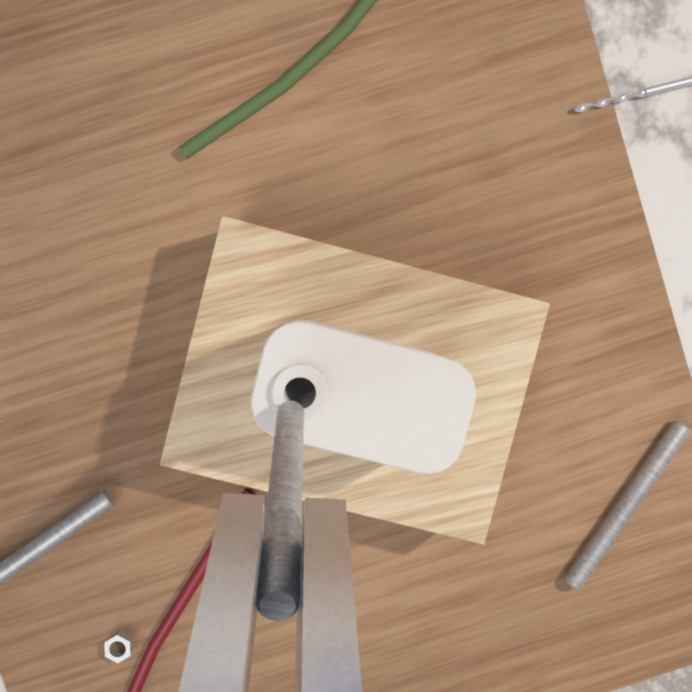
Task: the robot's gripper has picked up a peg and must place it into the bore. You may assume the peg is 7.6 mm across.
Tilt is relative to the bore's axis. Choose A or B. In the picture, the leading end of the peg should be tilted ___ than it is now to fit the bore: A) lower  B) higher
A

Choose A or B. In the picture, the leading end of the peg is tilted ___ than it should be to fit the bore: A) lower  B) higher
B

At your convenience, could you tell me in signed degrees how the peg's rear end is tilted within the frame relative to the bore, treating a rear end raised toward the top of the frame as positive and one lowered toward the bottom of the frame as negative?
-16.5°

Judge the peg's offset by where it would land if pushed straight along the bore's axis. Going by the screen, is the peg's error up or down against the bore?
The error is down on the screen.

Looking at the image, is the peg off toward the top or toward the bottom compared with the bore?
It's off toward the bottom of the image.

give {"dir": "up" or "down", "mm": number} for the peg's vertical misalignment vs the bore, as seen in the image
{"dir": "down", "mm": 5.0}

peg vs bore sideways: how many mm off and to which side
2.6 mm, left

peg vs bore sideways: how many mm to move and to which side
2.6 mm, right
